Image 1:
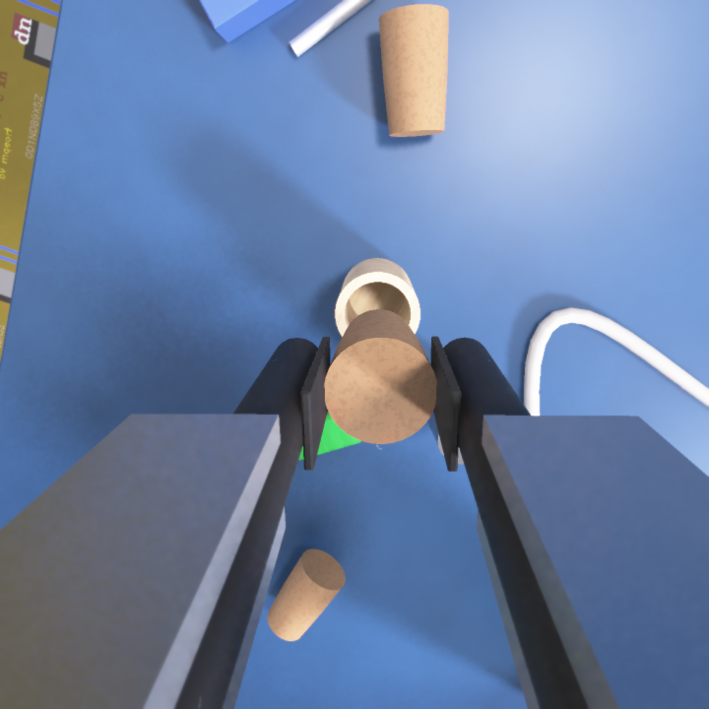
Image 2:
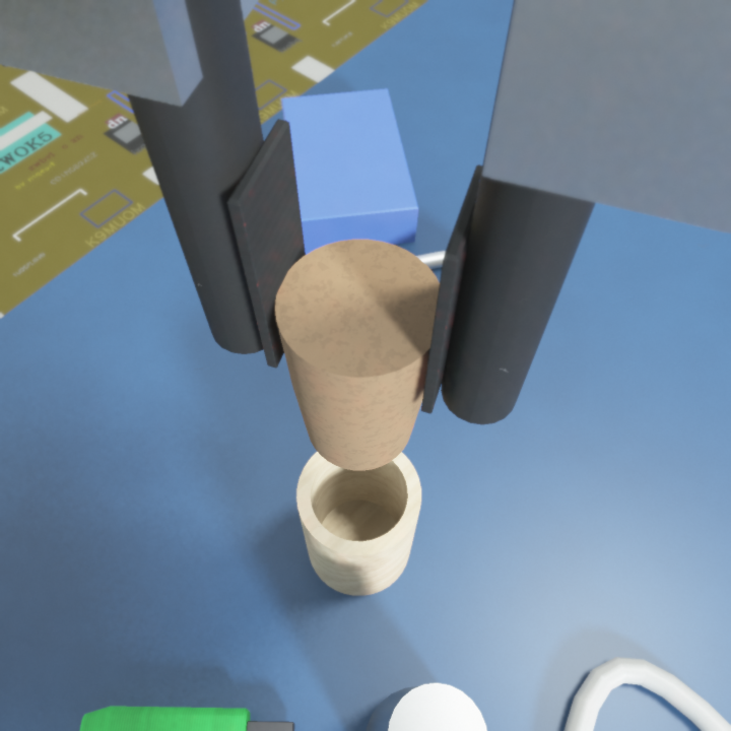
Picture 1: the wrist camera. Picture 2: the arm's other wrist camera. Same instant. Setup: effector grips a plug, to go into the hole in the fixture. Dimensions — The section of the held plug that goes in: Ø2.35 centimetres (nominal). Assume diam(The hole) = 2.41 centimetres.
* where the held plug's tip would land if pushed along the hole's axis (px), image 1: (377, 314)
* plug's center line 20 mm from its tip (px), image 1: (379, 365)
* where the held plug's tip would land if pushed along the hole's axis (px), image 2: (359, 492)
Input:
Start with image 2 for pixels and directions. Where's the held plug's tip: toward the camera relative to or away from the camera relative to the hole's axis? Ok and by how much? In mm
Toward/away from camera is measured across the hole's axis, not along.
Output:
away, 0.1 mm
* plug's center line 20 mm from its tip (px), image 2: (359, 369)
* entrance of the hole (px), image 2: (359, 493)
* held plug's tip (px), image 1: (378, 344)
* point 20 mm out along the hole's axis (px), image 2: (359, 461)
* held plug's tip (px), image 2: (359, 421)
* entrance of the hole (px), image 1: (377, 314)
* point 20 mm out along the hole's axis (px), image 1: (378, 328)
